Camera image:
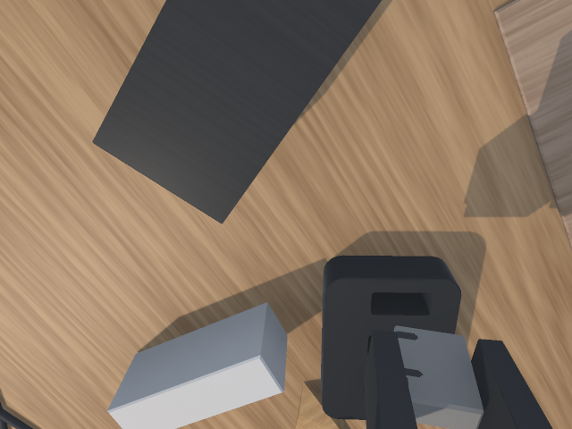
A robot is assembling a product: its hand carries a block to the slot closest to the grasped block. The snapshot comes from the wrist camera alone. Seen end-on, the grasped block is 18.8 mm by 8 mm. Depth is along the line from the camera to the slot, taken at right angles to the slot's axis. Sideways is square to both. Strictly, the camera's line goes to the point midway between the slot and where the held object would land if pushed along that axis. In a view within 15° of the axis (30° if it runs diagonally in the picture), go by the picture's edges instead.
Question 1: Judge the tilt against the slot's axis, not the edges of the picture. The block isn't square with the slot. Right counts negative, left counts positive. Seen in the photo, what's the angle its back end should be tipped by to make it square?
-8°

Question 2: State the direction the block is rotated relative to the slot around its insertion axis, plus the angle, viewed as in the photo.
clockwise, 4°

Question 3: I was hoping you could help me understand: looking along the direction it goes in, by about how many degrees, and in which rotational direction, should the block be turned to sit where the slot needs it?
4° counterclockwise

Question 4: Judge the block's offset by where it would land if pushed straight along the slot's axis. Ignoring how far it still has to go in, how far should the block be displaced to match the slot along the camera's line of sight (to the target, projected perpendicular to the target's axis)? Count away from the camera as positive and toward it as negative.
+2.7 mm

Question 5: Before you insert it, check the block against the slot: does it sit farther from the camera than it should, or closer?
Closer

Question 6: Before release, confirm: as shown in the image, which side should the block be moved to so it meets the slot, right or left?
Left
